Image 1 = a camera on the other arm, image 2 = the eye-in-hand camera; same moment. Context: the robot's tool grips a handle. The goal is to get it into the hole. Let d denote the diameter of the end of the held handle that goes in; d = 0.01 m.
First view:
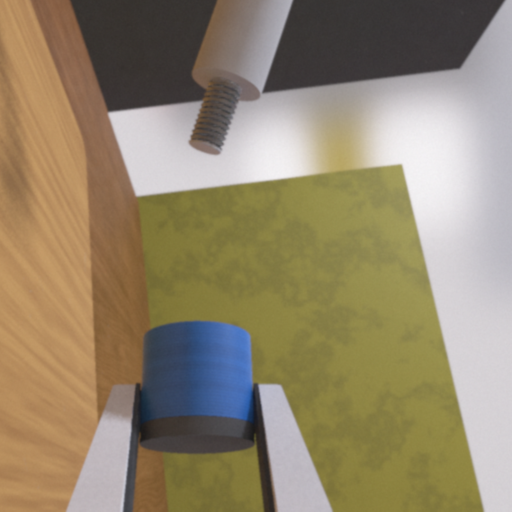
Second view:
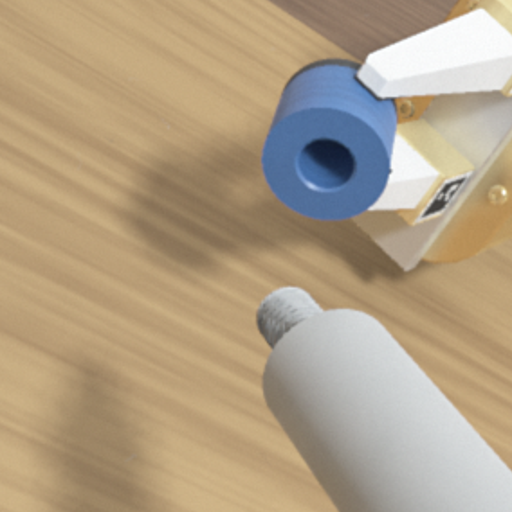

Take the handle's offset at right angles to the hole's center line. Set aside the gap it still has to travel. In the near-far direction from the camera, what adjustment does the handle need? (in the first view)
Move it nearer the camera.
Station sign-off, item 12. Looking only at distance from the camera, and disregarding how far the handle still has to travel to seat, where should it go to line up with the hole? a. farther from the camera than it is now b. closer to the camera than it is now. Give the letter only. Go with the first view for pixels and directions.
b
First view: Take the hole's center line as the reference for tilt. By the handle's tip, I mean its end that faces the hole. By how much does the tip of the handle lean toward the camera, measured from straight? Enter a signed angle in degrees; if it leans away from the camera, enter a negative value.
-21°
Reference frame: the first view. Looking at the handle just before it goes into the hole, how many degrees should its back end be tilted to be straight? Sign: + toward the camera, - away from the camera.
-21°
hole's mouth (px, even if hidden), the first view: (196, 339)
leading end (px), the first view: (204, 148)
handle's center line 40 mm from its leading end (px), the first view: (249, 17)
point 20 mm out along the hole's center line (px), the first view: (196, 262)
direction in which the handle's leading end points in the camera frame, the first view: [-0.32, 0.94, -0.08]
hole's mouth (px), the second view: (326, 165)
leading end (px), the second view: (284, 313)
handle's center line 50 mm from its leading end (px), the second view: (418, 486)
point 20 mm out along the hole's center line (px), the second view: (313, 216)
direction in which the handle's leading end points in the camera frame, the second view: [-0.49, -0.42, 0.76]
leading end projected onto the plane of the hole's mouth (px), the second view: (325, 152)
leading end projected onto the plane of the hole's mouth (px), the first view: (206, 341)
